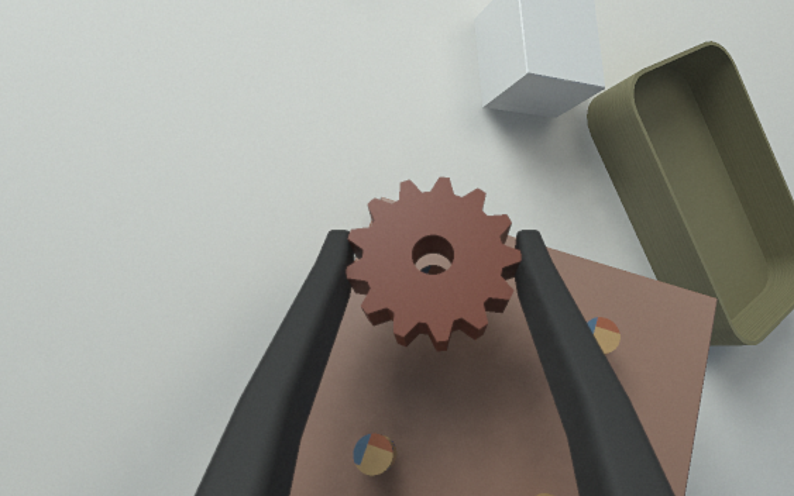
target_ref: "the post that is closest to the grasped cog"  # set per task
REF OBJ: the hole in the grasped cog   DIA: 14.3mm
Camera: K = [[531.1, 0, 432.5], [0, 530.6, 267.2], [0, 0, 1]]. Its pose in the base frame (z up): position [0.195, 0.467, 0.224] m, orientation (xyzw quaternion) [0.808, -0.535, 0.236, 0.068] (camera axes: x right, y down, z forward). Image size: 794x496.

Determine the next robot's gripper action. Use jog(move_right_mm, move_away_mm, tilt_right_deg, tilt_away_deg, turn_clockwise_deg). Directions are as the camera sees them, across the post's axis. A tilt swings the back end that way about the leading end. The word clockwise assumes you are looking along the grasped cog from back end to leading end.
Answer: jog(0.0, 0.0, 0, 0, 0)
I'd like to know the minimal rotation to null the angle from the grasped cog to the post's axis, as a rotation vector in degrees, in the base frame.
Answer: [0, 0, 0]
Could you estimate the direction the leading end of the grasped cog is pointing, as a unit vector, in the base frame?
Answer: [0.00, -0.49, -0.87]
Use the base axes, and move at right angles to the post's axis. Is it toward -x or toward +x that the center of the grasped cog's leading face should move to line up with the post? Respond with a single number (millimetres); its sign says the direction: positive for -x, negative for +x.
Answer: 0.0
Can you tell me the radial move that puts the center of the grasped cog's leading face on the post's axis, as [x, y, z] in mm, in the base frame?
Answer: [0.0, 0.0, 0.0]
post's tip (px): (433, 281)
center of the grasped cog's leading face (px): (433, 271)
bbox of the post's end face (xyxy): [415, 264, 450, 298]
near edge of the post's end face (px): (433, 298)
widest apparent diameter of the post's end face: 36 px
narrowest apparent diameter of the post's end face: 34 px
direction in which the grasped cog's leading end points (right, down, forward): [0.01, 0.32, 0.95]
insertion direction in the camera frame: [0.00, 0.33, 0.95]
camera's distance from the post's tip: 20.6 cm
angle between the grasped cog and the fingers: 59.7°
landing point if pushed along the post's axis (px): (433, 281)
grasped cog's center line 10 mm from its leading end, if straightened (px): (433, 262)
